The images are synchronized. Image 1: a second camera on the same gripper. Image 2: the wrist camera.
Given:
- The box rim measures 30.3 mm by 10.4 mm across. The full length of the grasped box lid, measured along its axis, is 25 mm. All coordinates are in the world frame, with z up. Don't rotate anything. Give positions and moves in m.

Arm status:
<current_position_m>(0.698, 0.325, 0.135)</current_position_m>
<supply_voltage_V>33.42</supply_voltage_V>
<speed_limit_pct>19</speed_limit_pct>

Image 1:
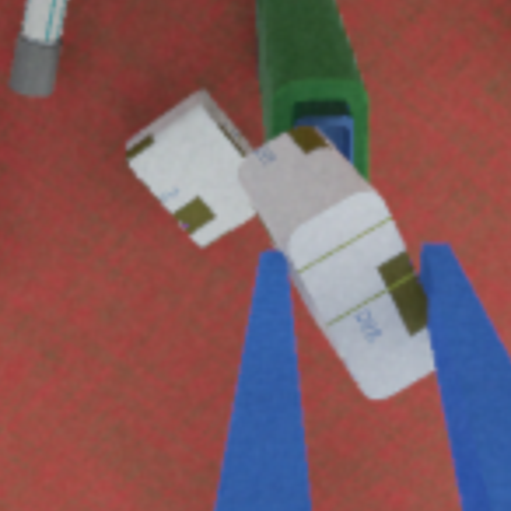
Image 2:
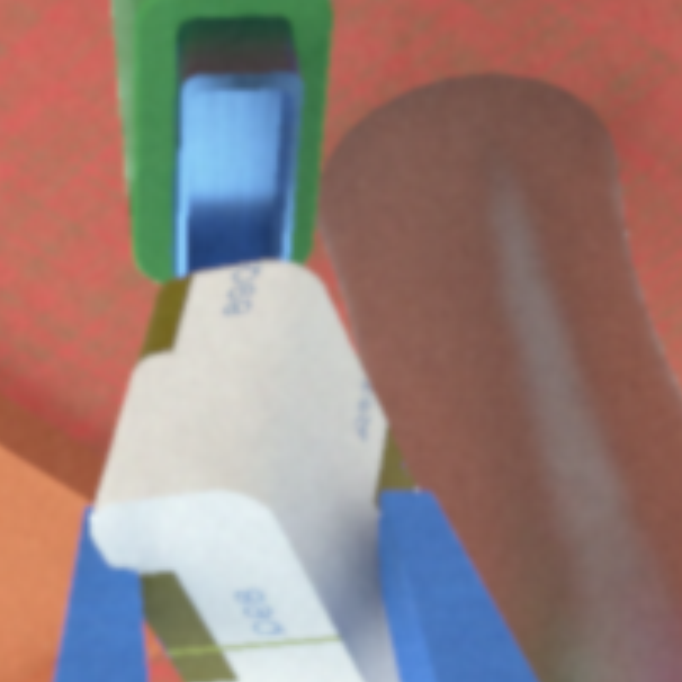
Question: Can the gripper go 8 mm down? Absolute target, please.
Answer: (0.698, 0.325, 0.127)
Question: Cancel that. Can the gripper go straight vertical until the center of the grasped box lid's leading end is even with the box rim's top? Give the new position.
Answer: (0.698, 0.325, 0.114)
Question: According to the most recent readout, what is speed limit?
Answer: 19%
